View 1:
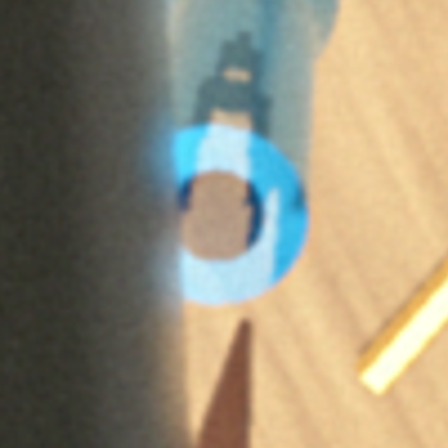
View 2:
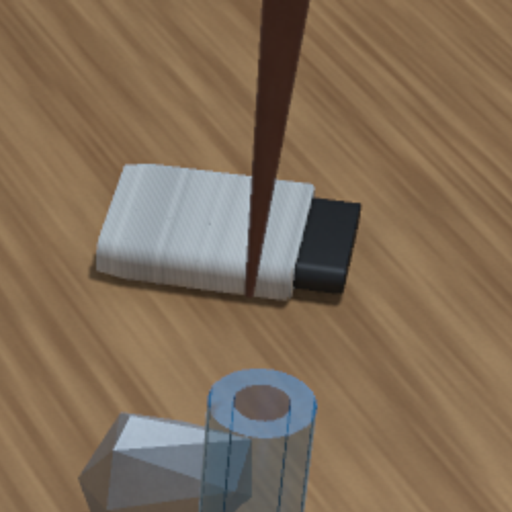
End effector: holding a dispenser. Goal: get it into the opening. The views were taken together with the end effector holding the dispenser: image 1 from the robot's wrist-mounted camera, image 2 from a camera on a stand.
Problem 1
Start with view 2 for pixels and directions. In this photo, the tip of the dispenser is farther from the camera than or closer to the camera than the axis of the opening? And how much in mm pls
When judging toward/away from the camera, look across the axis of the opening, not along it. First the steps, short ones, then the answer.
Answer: View 2: leading end at (249, 294), opening at (262, 402)
View 1: leading end at (245, 326), opening at (216, 216)
Let g be the gap along the axis, d the offset away from view 2's camera, and s the offset to the right in view 2
s ≈ -2.8 mm
In view 2 it looks 12.6 mm out along the axis: 0.77 g + 0.63 d = 12.6
In view 1 it looks 6.9 mm out along the axis: 0.32 g + 0.95 d + 0.07 s = 6.9
Solving: g = 14.2 mm, d = 2.7 mm
Answer: Farther, 2.7 mm
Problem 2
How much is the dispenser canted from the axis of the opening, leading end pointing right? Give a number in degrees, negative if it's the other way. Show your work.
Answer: Leading end at (249, 294)
30 mm back along its center line: (275, 86)
If it were straight, that would be at (269, 76)
The difference has a component of 6.6 px right
At about 9.2 px/mm, that's 6.6 / 9.2 = 0.7 mm
Its back end leans asin(0.7 / 30) = 1° that way, so its leading end points left
Answer: -1
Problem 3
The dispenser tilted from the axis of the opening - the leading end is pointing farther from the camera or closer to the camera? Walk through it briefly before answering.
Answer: If it were straight, the dispenser would be seen about 53° from end-on
It's seen about 50° from end-on
Its back end leans 53 - 50 = 3° closer to the camera, so its leading end points farther from the camera
Answer: Farther
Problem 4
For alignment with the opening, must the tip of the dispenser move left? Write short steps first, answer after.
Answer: Leading end at (249, 294), opening at (262, 402)
Gap along the axis ≈ 14.0 mm
Pushed straight in, it lands at (240, 386)
Its miss has a component of 23.1 px left
Scale that way ≈ 8.26 px/mm
Offset = 23.1 / 8.26 = 2.8 mm
Answer: No
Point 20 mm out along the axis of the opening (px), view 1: (201, 315)
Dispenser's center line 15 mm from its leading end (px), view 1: (231, 400)
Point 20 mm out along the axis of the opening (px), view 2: (275, 270)
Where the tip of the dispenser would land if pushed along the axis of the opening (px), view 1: (252, 256)
